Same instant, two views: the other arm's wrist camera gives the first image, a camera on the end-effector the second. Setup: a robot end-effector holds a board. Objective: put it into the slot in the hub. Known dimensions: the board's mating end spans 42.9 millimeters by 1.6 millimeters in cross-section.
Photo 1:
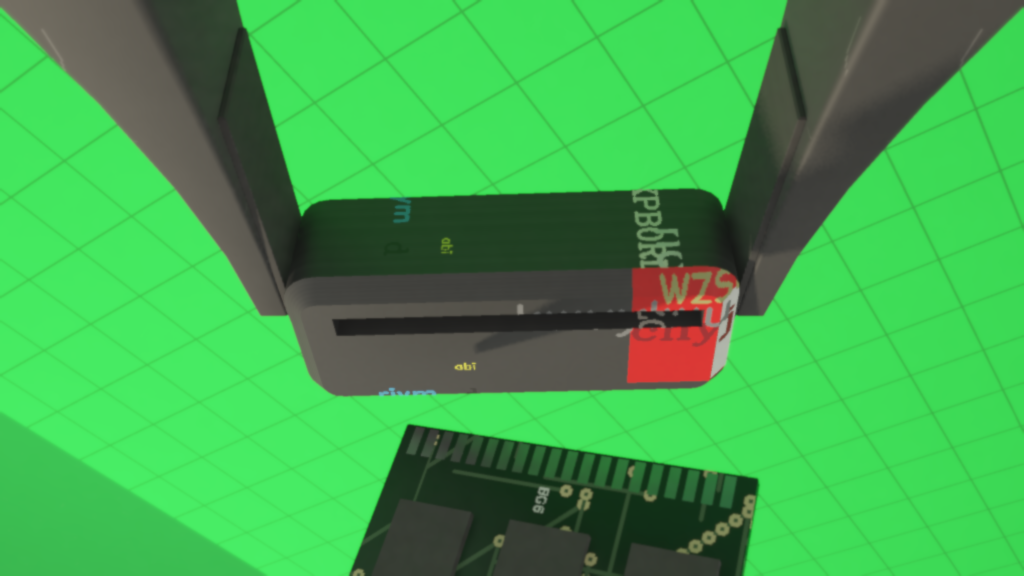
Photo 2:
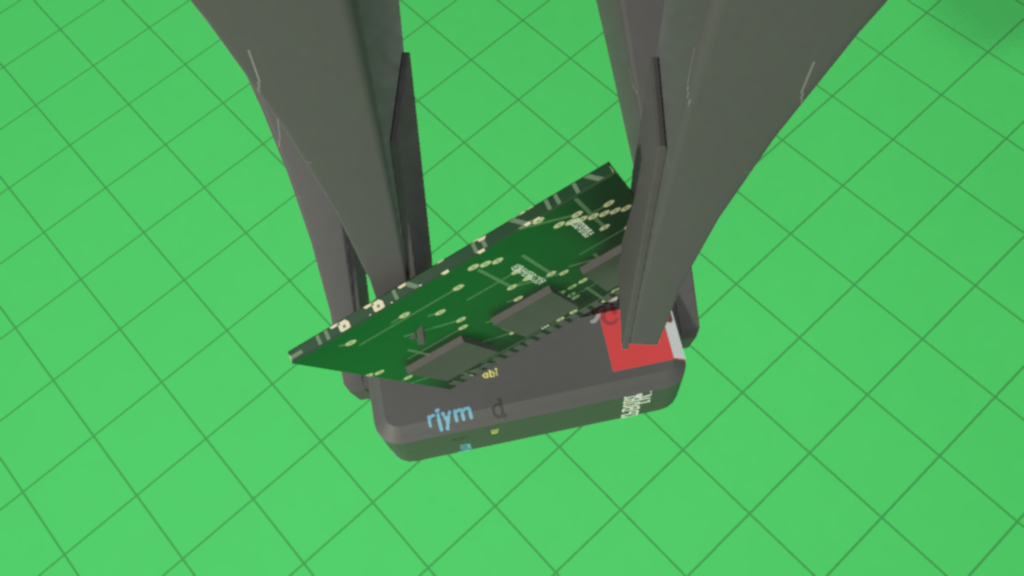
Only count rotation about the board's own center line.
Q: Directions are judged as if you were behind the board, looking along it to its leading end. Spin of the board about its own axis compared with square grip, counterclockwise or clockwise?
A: Counterclockwise
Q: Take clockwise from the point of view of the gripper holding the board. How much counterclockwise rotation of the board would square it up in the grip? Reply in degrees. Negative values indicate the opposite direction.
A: -28
